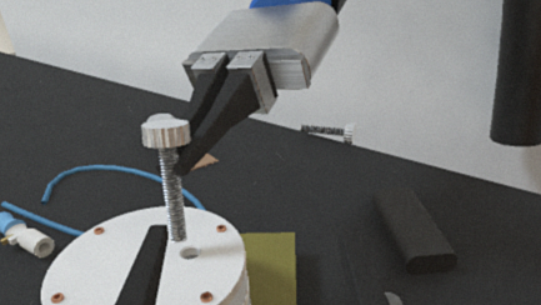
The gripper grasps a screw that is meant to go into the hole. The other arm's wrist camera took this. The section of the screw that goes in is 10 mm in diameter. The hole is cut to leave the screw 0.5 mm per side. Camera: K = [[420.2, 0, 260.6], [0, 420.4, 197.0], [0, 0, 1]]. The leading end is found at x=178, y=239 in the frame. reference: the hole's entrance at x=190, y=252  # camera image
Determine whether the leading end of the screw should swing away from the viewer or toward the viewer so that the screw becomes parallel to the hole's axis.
Away

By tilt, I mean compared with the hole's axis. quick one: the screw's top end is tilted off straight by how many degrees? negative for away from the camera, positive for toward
-11°

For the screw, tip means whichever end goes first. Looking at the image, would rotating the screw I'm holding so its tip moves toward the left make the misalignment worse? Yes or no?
Yes

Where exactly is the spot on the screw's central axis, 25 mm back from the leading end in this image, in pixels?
x=173, y=198

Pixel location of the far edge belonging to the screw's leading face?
x=178, y=236

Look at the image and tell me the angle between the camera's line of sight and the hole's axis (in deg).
51

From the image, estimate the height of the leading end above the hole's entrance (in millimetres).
9.8
